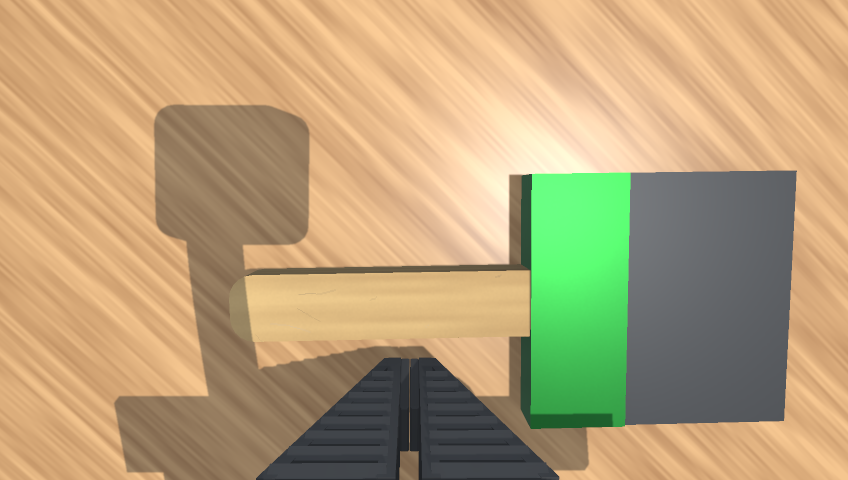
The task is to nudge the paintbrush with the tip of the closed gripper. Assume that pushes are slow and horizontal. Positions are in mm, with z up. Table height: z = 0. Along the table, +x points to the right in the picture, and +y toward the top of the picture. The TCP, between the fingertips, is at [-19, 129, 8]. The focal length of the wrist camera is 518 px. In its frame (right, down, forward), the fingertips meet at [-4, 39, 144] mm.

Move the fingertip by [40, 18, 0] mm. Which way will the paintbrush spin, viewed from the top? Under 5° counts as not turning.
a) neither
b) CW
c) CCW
a

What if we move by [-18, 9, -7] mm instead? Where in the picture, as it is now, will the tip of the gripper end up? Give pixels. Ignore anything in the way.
[349, 339]

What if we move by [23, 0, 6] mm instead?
[496, 386]

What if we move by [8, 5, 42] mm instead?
[449, 430]
